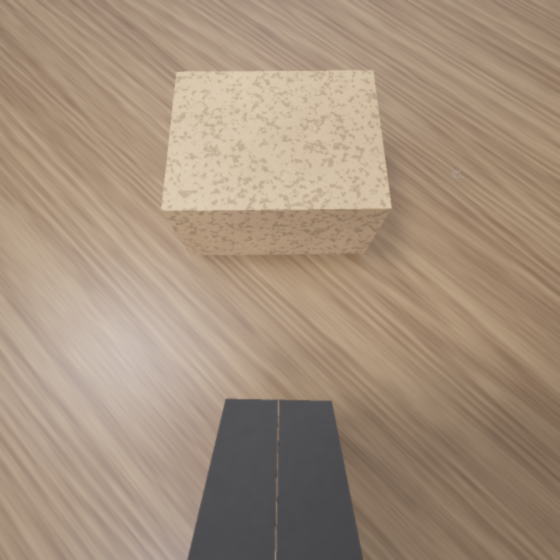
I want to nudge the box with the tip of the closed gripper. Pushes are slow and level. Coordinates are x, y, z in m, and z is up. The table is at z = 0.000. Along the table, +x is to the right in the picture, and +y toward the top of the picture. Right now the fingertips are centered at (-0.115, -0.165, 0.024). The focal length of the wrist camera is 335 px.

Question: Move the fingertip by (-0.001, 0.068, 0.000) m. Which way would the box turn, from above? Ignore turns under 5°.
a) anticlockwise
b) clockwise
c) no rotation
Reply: c

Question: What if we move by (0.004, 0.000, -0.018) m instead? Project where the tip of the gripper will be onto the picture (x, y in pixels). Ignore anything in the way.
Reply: (291, 413)

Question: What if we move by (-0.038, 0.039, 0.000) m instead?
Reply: (152, 278)
